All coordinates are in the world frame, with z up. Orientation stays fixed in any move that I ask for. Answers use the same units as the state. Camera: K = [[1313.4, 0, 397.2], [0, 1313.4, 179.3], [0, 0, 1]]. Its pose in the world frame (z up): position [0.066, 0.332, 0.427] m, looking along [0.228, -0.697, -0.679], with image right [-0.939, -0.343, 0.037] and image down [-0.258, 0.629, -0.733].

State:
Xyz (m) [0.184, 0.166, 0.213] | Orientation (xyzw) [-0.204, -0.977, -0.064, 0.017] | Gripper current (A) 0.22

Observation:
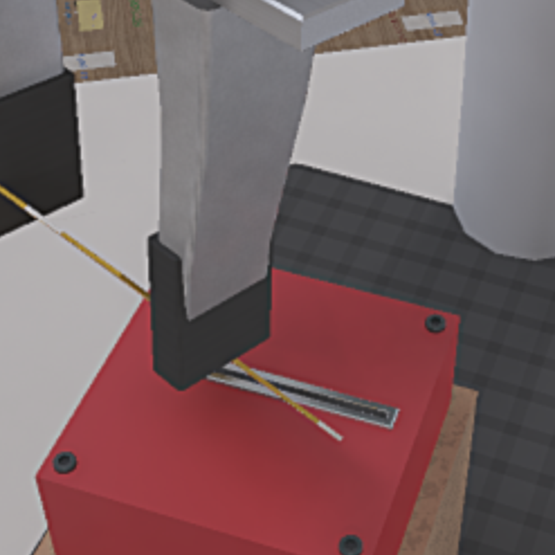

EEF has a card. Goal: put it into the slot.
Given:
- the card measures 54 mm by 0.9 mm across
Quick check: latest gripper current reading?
0.22 A
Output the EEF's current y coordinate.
0.166
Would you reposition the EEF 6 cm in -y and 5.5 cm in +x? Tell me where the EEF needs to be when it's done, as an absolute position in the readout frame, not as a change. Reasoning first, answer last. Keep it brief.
Now at [0.184, 0.166, 0.213]
Move by [0.055, -0.060, 0.000]
x: 0.184 + 0.055 = 0.239
y: 0.166 - 0.060 = 0.106
z: 0.213 + 0.000 = 0.213
Answer: [0.239, 0.106, 0.213]
